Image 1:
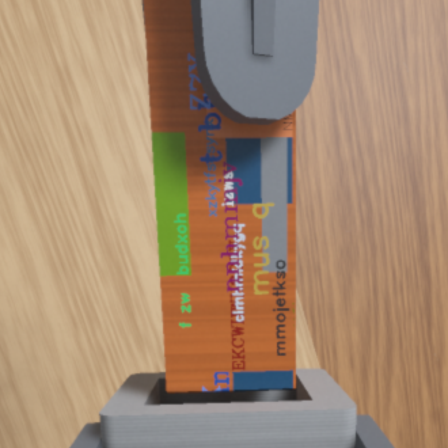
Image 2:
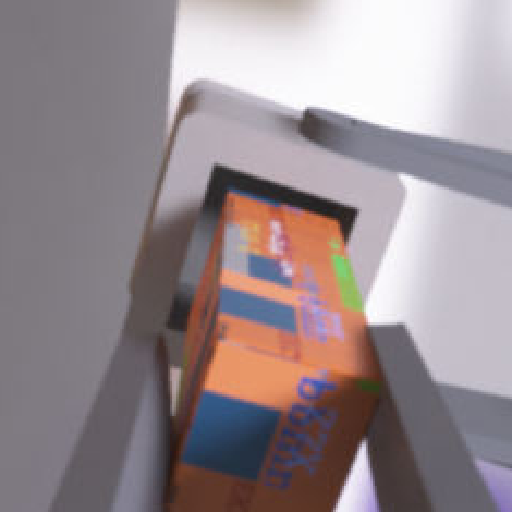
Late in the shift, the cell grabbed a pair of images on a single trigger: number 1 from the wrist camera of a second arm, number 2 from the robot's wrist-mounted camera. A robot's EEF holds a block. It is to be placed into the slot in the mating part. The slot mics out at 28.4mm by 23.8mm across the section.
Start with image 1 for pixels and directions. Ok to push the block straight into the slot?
Yes. It's lined up and straight, so guide it straight in.
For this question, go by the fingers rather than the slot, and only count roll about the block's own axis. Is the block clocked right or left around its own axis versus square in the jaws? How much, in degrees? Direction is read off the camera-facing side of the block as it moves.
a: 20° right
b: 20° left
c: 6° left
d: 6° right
b
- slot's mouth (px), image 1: [228, 388]
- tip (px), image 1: [231, 382]
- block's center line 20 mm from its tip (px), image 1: [227, 271]
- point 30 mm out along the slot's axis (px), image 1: [223, 218]
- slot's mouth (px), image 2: [260, 269]
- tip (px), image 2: [262, 268]
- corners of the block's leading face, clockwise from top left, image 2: [228, 186], [336, 220], [293, 345], [189, 315]
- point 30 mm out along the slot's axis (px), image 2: [263, 341]
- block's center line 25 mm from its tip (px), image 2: [264, 327]
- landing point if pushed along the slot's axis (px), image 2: [262, 266]
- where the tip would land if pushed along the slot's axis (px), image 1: [231, 388]
